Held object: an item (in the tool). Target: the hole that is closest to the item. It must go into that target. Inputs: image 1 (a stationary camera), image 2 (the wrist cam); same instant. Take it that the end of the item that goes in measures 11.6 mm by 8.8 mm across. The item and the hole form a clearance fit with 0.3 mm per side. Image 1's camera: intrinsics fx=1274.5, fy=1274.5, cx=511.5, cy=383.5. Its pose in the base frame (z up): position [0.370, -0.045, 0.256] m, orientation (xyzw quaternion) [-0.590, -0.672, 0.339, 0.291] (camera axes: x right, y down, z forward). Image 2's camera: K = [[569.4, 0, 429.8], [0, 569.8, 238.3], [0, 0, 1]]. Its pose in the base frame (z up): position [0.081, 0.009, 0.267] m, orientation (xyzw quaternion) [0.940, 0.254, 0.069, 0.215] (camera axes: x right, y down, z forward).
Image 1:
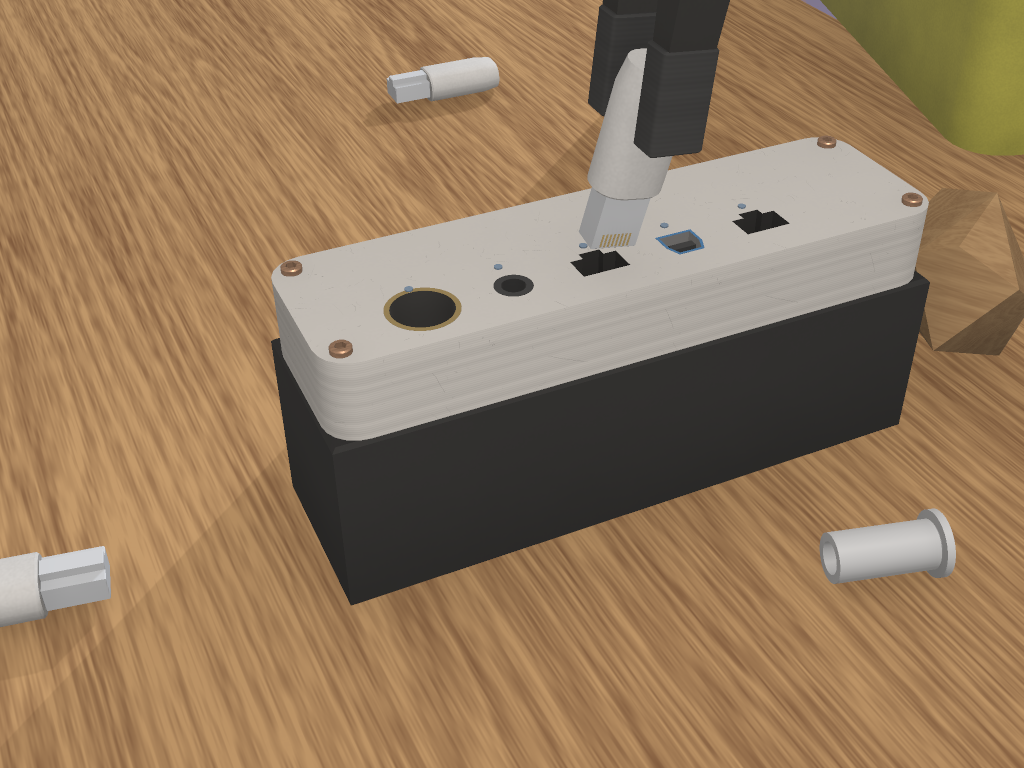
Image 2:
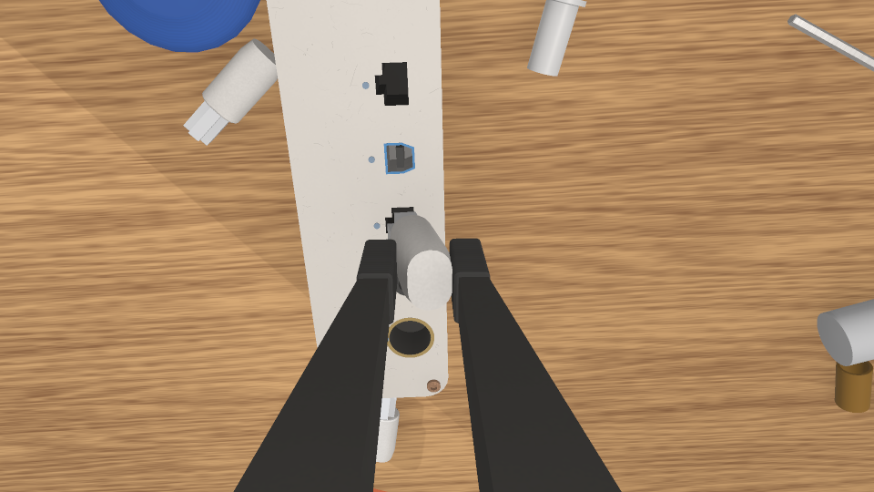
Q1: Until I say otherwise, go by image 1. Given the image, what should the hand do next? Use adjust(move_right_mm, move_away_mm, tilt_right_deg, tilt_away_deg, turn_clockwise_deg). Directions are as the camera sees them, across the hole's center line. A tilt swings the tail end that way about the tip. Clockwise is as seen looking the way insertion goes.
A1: adjust(-1.3, 0.1, -13, 3, -1)
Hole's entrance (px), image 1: (600, 263)
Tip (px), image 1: (606, 239)
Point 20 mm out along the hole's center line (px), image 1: (602, 186)
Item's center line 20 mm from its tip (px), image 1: (629, 165)
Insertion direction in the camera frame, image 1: [0.01, 0.80, 0.60]
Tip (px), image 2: (405, 230)
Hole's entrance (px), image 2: (403, 224)
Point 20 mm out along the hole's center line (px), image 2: (402, 253)
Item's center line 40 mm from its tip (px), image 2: (426, 272)
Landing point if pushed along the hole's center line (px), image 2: (405, 221)
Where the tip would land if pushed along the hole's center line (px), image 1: (605, 263)
